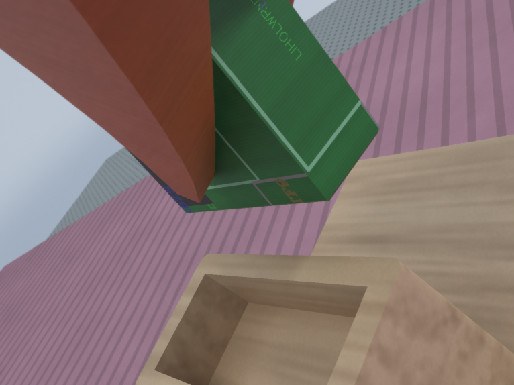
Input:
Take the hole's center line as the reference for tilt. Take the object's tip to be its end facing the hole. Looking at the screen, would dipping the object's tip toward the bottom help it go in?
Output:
No
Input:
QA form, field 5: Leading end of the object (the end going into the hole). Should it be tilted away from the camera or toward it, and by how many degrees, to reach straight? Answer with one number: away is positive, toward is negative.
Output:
2.8°
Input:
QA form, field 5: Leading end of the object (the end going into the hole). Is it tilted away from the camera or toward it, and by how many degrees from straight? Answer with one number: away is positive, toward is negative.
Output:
-2.8°
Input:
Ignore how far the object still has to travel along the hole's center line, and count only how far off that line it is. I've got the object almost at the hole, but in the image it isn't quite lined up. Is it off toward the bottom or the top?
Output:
top
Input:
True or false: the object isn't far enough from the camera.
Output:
False
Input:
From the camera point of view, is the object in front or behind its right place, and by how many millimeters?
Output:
Behind, 10.8 mm
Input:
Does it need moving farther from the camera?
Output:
No.
